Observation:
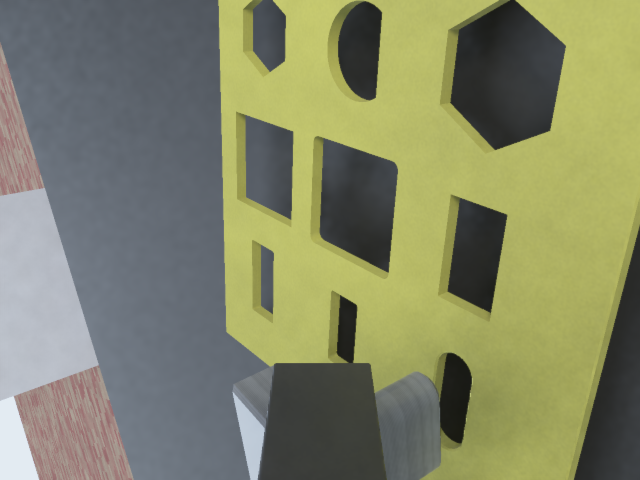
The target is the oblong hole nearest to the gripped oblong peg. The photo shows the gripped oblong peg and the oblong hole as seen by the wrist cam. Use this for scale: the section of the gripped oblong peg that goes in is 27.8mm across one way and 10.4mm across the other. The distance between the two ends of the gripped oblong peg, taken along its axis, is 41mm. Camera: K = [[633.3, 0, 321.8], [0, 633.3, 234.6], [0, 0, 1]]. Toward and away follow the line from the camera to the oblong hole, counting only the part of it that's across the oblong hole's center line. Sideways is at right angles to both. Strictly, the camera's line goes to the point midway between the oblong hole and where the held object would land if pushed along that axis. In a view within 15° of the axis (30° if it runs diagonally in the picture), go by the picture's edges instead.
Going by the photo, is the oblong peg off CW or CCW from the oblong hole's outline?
It's off 4° CCW.
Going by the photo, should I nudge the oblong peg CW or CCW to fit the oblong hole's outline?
Nudge it 4° CW.
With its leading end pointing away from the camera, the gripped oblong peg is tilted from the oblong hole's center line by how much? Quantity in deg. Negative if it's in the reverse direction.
-10
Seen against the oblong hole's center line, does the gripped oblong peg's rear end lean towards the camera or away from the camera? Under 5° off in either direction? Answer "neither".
away
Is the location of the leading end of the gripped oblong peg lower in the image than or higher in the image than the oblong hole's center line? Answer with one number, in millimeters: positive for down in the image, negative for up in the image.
1
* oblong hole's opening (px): [448, 402]
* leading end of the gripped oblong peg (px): [429, 418]
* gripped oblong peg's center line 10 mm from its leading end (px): [396, 437]
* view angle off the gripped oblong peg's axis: 61°
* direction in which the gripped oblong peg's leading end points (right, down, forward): [0.83, -0.31, 0.46]
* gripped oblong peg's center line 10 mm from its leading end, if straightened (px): [400, 435]
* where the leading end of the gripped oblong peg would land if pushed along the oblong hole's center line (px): [453, 403]
